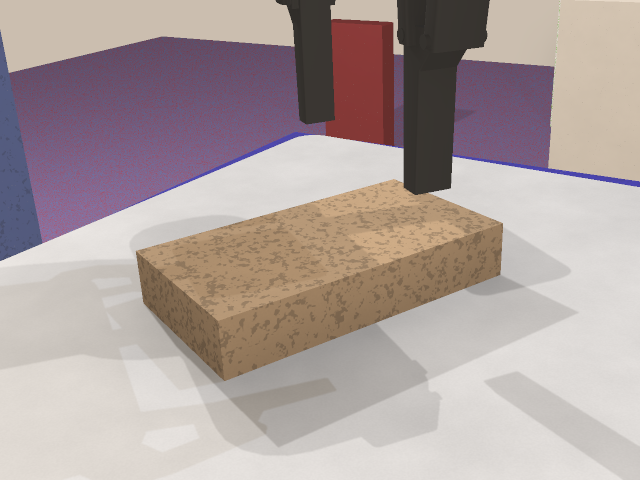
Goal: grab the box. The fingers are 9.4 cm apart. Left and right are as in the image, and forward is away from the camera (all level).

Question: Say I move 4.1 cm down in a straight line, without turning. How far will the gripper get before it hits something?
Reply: All the way
